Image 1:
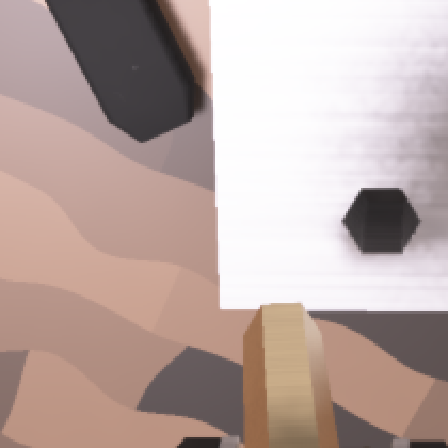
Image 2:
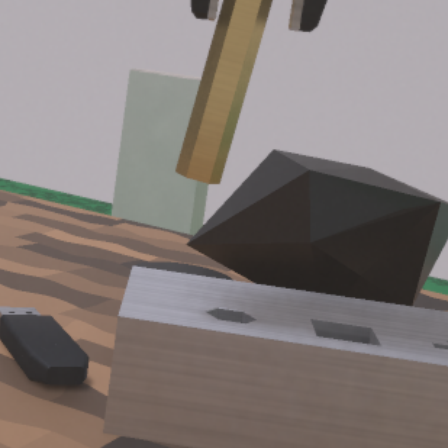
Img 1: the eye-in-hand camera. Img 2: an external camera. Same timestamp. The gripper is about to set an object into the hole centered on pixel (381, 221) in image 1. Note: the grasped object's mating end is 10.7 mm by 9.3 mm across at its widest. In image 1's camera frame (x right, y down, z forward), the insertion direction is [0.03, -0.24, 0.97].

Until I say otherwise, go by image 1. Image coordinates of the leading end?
(282, 334)
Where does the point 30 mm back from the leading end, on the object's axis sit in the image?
(291, 440)
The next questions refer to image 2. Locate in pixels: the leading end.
(197, 177)
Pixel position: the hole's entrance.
(231, 315)
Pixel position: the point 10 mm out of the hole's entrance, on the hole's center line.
(237, 274)
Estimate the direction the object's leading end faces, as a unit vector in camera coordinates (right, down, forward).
[-0.25, 0.96, 0.15]
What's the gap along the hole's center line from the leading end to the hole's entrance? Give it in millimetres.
32.6 mm
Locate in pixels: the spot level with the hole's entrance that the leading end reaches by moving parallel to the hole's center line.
(178, 313)
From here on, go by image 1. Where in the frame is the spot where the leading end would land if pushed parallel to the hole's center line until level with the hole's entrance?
(303, 251)
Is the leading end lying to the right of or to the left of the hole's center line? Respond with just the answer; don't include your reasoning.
left
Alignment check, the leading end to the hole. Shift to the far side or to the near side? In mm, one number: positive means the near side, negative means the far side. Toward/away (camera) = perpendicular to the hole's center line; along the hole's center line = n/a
7.2
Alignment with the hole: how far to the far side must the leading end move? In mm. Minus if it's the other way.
-7.2
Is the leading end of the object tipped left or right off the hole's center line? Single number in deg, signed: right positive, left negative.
-8
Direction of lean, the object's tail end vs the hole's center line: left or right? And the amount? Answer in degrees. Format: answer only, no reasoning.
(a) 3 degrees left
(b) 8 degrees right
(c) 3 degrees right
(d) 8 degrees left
b
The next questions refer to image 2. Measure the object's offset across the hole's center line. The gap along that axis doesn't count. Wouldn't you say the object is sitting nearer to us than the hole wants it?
Yes
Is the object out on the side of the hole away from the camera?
No
